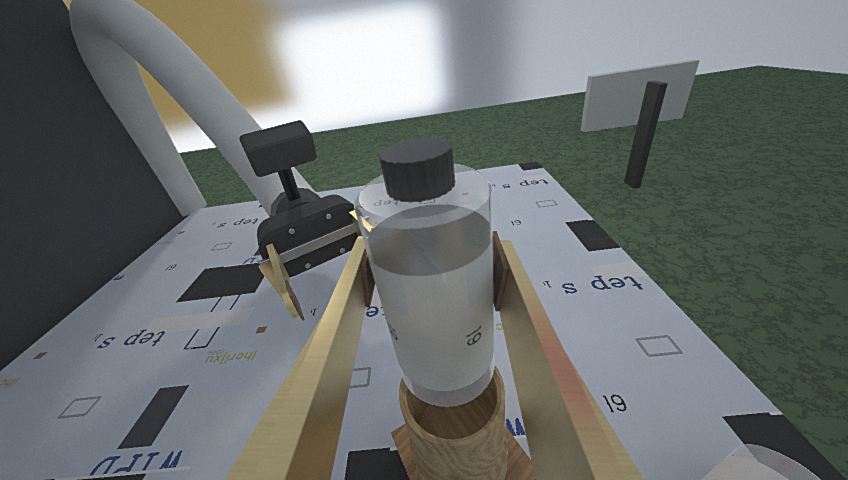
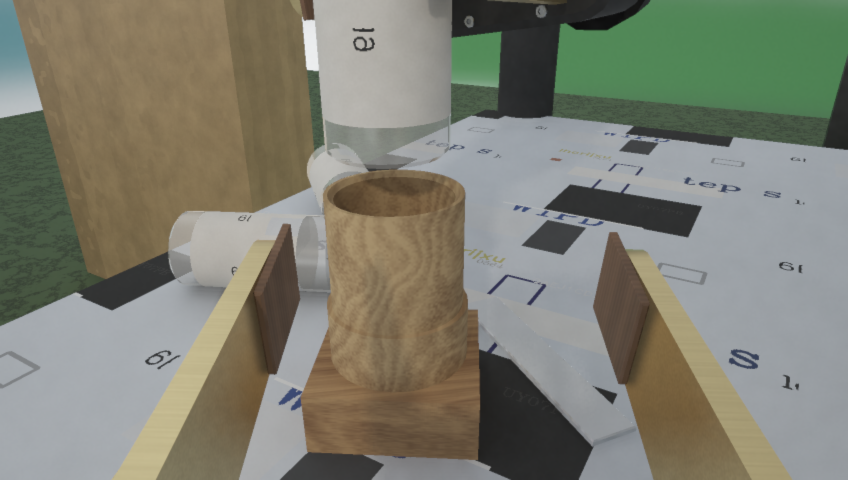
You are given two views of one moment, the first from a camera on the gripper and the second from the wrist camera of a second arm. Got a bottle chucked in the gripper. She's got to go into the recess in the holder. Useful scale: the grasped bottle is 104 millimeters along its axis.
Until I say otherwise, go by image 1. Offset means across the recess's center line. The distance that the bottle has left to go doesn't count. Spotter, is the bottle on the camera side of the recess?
No
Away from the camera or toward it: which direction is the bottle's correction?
Toward the camera.
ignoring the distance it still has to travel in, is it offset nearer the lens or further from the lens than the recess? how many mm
further from the lens, 3.0 mm
